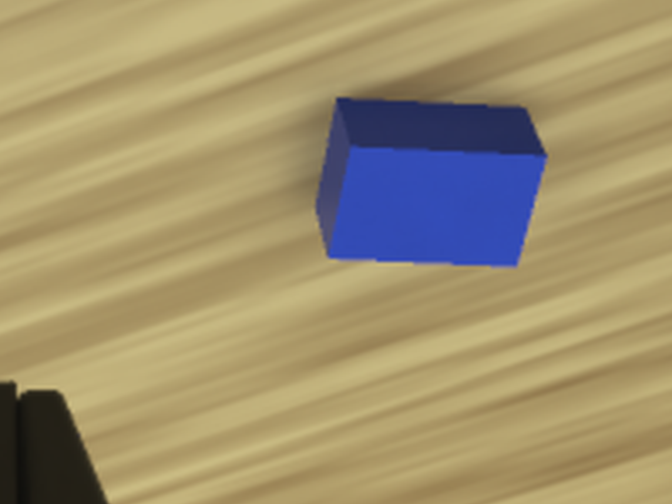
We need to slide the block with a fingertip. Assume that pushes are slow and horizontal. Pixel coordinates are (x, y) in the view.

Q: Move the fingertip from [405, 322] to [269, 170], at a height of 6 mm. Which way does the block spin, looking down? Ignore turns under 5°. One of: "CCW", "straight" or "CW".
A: CW
